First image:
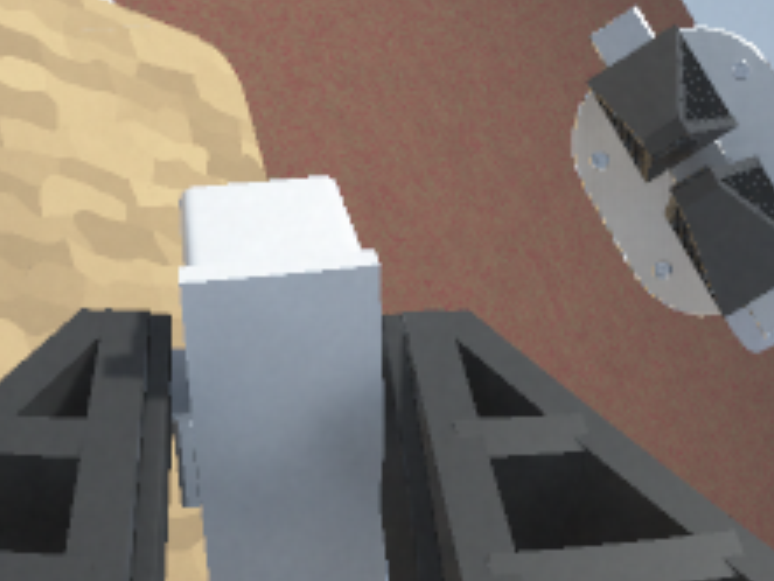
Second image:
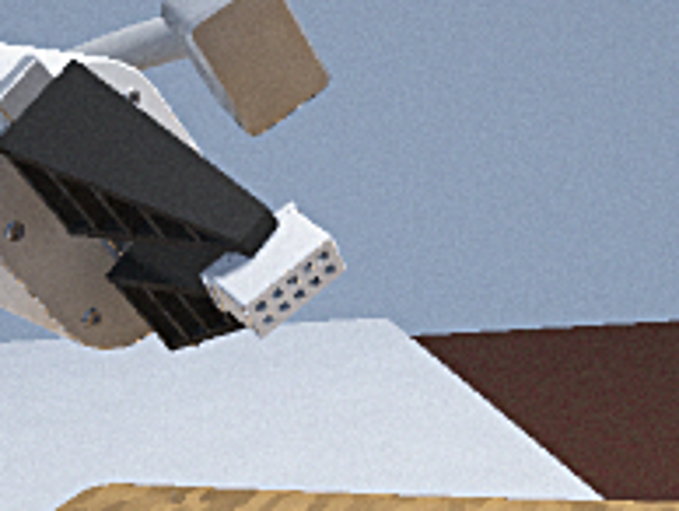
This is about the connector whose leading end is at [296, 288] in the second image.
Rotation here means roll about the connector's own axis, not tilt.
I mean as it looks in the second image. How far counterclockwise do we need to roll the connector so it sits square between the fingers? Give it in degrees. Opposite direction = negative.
5

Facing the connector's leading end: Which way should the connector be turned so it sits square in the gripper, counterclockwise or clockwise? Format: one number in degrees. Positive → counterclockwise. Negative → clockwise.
5

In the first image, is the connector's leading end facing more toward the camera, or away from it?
away

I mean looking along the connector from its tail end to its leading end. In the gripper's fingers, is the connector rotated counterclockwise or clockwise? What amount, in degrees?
5° counterclockwise

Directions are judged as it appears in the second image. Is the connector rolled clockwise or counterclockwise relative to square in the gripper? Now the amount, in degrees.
5° clockwise
